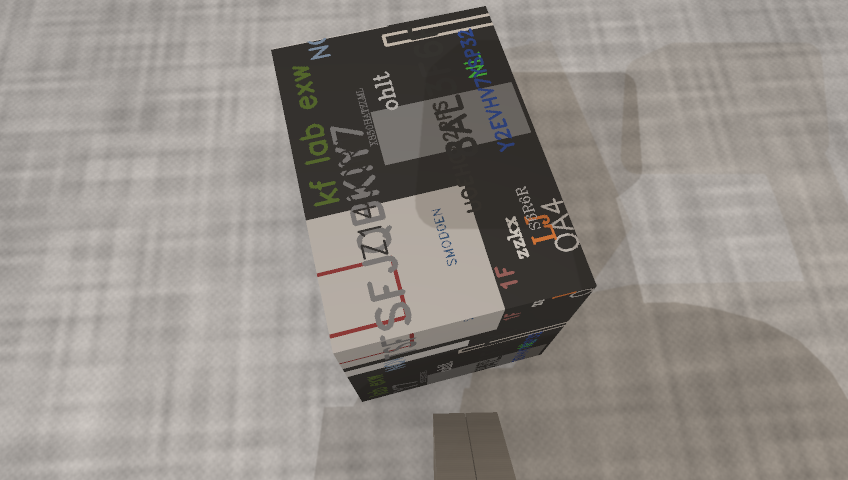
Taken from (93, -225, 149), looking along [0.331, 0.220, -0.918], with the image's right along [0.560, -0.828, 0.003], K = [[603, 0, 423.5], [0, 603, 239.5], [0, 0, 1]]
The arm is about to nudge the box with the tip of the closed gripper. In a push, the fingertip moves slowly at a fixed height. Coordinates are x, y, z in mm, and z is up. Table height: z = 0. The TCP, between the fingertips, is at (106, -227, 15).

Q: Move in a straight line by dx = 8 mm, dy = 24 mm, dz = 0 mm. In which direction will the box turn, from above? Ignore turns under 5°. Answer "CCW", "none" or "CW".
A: CW

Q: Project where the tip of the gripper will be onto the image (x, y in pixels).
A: (394, 350)

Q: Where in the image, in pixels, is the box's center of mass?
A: (419, 217)
